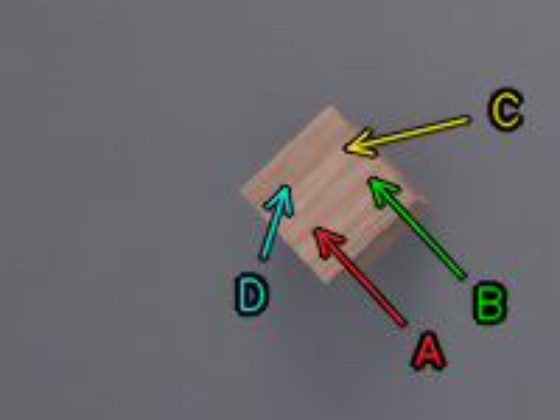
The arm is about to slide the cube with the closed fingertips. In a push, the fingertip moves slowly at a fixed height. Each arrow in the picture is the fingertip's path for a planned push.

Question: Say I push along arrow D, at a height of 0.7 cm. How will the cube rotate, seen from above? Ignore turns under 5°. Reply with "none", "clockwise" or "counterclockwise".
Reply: clockwise
